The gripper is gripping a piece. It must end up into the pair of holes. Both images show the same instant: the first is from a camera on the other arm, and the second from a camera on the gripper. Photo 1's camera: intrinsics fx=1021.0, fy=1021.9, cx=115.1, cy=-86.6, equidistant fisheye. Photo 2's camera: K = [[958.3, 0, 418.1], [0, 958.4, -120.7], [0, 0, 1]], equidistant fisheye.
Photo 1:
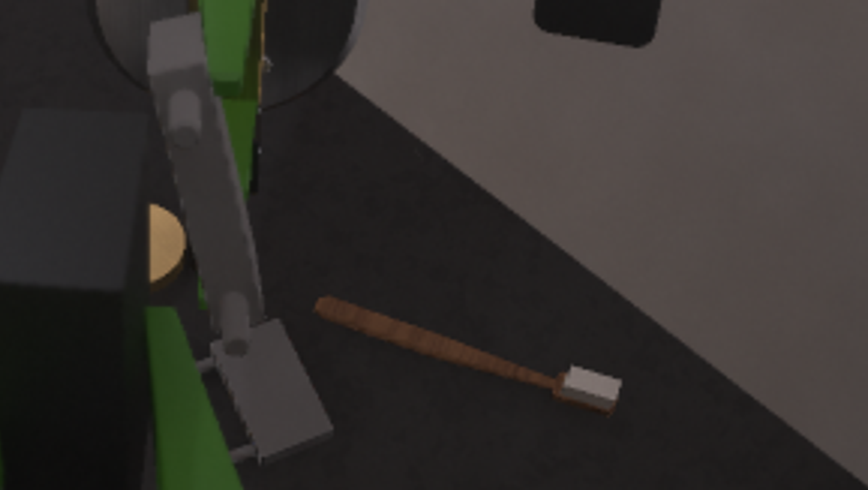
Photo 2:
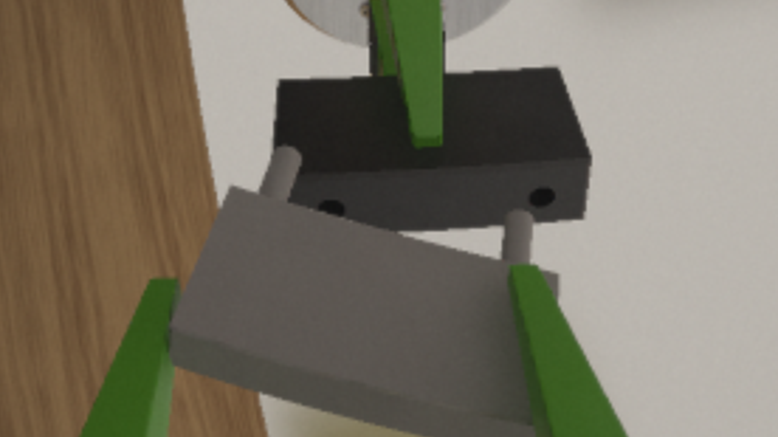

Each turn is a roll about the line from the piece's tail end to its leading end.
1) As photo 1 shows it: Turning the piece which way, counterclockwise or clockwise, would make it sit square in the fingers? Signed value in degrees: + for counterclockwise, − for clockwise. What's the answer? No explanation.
-13.3
